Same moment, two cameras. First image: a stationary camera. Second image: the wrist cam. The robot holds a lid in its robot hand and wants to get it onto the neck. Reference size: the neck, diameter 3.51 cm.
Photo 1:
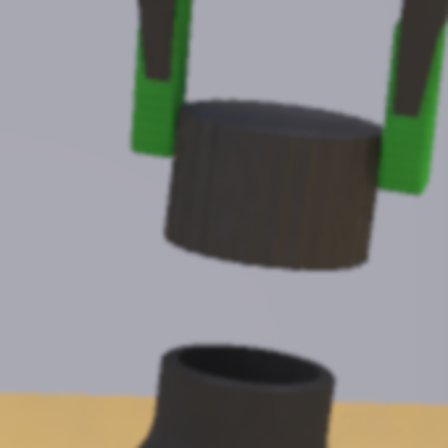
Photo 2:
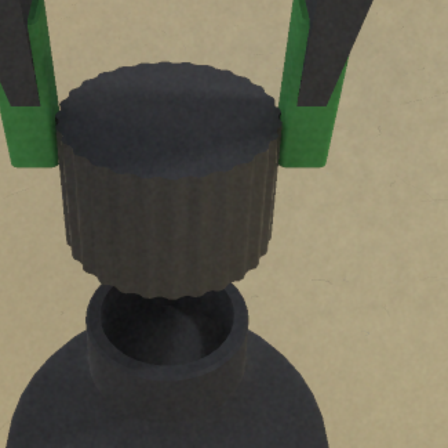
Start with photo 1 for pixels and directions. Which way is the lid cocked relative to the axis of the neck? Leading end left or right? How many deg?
0.0°

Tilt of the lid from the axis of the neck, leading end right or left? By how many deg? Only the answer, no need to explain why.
0.0°

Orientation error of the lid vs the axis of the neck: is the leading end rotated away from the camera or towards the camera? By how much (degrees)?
0.0°

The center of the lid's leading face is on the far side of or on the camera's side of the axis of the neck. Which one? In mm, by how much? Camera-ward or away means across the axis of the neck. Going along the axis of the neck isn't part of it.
0 mm

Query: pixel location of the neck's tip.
(248, 365)

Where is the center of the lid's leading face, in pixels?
(265, 247)

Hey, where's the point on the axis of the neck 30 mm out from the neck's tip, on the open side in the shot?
(267, 217)

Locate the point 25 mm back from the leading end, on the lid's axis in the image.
(281, 122)

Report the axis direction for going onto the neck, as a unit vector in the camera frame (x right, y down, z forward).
[-0.10, 0.95, 0.28]

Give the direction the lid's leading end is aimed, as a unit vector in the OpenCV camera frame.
[-0.10, 0.95, 0.28]

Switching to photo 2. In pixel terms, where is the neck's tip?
(167, 311)

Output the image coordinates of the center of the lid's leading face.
(168, 224)

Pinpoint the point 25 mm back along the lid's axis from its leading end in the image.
(168, 116)

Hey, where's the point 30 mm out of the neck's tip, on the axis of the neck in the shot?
(167, 200)

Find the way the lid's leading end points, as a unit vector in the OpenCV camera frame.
[0.00, 0.85, 0.53]

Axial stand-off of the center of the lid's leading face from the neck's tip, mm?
24 mm

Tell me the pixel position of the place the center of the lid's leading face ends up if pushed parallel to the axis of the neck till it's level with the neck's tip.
(168, 311)

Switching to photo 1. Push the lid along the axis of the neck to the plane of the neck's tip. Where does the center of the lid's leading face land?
(250, 365)

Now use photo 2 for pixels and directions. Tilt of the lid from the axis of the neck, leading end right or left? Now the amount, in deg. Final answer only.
0.0°
